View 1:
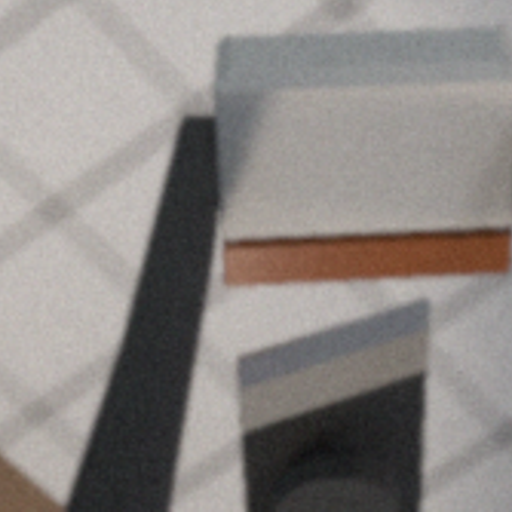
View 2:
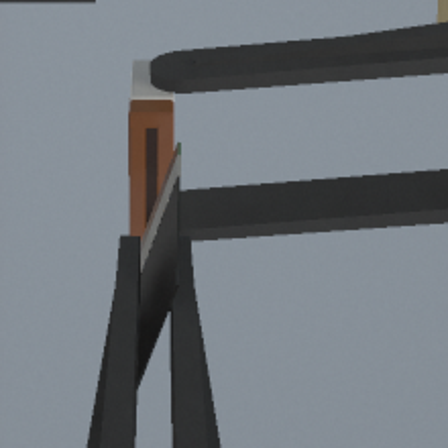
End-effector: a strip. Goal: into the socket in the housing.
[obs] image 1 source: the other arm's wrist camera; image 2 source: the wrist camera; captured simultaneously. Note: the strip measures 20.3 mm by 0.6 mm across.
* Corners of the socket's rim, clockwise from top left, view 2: (145, 128), (156, 128), (156, 239), (145, 239)
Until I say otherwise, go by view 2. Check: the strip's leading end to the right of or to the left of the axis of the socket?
Right
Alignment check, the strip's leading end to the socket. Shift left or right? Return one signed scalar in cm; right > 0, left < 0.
-0.14
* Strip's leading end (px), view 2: (159, 195)
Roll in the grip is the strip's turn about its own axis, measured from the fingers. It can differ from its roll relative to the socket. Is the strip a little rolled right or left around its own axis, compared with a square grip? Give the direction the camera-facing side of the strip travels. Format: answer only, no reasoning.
Right
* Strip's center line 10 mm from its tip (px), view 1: (336, 398)
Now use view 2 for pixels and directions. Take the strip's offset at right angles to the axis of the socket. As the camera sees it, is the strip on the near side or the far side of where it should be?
the near side
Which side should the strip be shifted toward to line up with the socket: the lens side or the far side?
the far side
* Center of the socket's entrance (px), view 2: (151, 185)
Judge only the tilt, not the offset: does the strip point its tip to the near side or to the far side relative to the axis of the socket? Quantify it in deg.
0°
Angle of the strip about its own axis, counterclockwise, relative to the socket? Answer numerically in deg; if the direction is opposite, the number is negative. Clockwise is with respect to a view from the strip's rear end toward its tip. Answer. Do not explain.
-17
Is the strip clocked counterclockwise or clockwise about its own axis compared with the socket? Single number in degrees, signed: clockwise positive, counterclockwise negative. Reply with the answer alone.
+17
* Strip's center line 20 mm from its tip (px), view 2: (155, 277)
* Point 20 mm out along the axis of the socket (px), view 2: (149, 259)
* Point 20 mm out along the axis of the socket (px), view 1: (365, 400)
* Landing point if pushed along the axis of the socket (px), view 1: (335, 265)
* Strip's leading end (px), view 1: (335, 328)
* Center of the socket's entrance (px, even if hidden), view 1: (366, 253)
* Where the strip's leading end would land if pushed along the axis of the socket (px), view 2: (159, 169)
